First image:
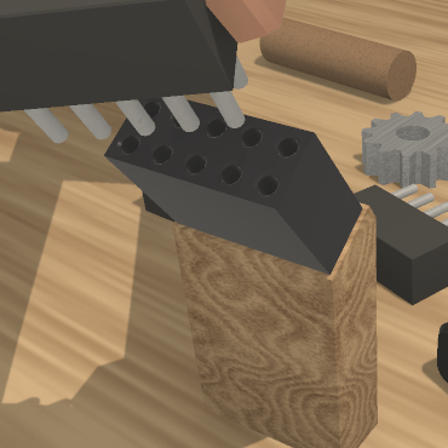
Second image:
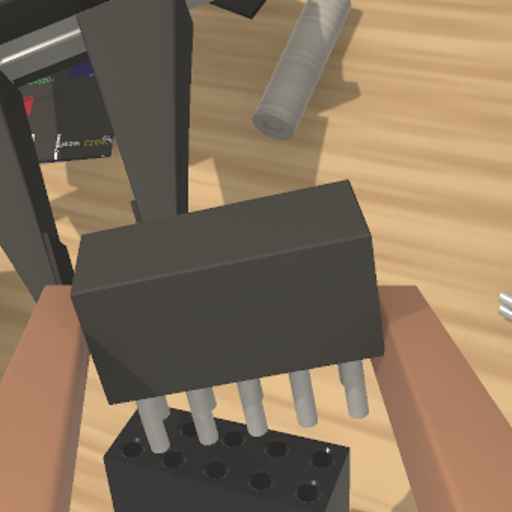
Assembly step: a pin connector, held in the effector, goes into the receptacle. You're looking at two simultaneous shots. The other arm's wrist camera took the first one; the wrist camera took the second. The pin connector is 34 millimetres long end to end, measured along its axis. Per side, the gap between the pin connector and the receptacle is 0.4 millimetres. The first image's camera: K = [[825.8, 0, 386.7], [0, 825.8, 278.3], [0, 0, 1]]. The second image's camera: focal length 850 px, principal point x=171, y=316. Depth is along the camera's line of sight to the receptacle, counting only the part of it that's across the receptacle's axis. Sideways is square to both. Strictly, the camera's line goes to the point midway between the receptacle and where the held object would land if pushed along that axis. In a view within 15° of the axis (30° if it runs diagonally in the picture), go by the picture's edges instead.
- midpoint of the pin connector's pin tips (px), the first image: x=149, y=108
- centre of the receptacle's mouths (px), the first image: x=205, y=144
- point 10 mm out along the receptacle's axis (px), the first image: x=177, y=113
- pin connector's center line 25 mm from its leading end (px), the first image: x=79, y=9
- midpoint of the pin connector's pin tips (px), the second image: x=256, y=413
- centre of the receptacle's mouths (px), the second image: x=224, y=452
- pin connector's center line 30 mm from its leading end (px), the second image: x=219, y=258
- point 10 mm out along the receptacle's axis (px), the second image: x=220, y=408
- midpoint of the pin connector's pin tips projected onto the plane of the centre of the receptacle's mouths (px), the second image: x=259, y=457
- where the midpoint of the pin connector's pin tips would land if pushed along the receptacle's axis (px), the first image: x=177, y=139

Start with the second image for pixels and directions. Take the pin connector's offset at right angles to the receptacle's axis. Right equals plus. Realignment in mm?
-5.8 mm

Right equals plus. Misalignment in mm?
5.8 mm

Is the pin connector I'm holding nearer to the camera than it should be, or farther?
It's nearer than it should be.

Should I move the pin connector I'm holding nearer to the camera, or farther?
I should move it farther.

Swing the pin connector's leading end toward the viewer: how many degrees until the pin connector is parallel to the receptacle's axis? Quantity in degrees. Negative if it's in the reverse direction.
0

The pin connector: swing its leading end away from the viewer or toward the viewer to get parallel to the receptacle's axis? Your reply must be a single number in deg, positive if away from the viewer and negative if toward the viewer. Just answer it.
0

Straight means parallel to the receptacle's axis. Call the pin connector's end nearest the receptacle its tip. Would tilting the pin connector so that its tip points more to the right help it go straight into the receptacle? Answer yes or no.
no

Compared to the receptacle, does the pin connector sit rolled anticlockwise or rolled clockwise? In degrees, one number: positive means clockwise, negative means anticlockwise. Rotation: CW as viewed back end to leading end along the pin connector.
-25

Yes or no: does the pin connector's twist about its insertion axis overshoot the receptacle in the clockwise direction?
No

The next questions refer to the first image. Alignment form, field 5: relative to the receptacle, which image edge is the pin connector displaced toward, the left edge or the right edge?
Left edge

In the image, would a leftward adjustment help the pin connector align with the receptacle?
No
